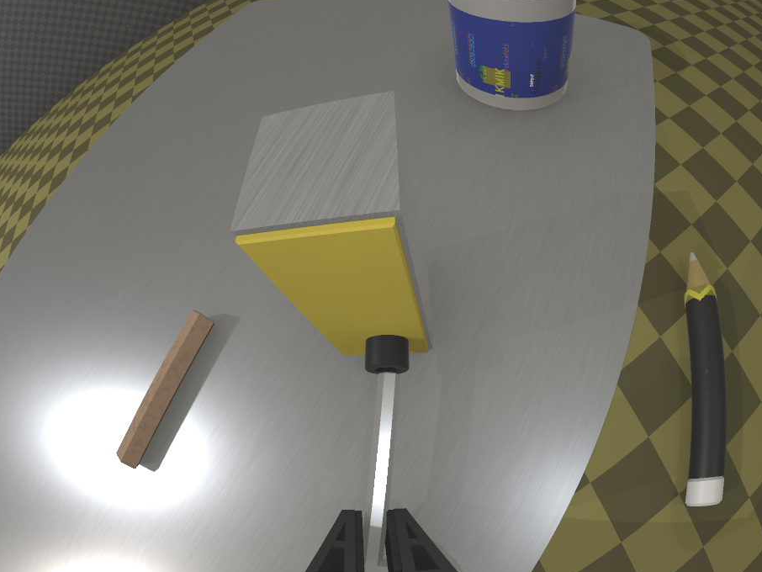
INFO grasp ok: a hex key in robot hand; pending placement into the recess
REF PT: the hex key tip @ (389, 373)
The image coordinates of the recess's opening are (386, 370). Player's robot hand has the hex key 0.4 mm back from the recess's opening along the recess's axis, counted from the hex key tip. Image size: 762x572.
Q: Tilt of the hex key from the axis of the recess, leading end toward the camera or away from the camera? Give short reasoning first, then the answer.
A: Leading end at (389, 373)
50 mm back along its center line: (373, 536)
If it were straight, that would be at (384, 538)
The difference has a component of 2.0 px away from the camera
At about 0.65 px/mm, that's 2.0 / 0.65 = 3.1 mm
Its rear end leans asin(3.1 / 50) = 4° that way, so its leading end points toward the camera
=> toward
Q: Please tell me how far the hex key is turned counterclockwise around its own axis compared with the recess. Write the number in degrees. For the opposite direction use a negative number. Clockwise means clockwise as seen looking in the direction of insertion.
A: -15
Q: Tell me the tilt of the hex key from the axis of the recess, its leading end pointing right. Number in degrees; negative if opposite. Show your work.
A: Leading end at (389, 373)
50 mm back along its center line: (373, 536)
If it were straight, that would be at (384, 538)
The difference has a component of 11.0 px left
At about 3.56 px/mm, that's 11.0 / 3.56 = 3.1 mm
Its rear end leans asin(3.1 / 50) = 4° that way, so its leading end points right
=> 4
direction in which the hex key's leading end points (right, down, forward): [0.10, -0.89, 0.45]
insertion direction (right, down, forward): [0.04, -0.86, 0.51]
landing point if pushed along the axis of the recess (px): (389, 372)
